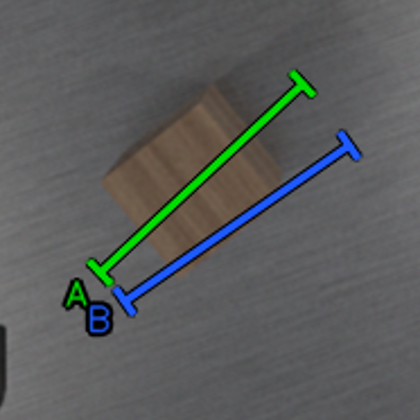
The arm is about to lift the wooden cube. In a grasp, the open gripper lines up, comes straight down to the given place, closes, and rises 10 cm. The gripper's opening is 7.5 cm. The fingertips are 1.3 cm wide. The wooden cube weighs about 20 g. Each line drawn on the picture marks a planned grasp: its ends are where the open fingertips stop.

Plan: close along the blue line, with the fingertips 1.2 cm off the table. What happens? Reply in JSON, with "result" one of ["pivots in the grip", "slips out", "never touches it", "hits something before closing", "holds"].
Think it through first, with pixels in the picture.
Open fingertips: (124, 301) and (349, 145)
Way in: clear.
The fingers overlap it by 2.0 cm from their tips.
Width at the pads: 3.1 cm
Once gripped, the pads press on it head-on.
Weight: about 20 g
Center of mass: (196, 175), 1.5 cm horizontally from the middle of where it's gripped
The pads can hold that.
Answer: {"result": "holds"}
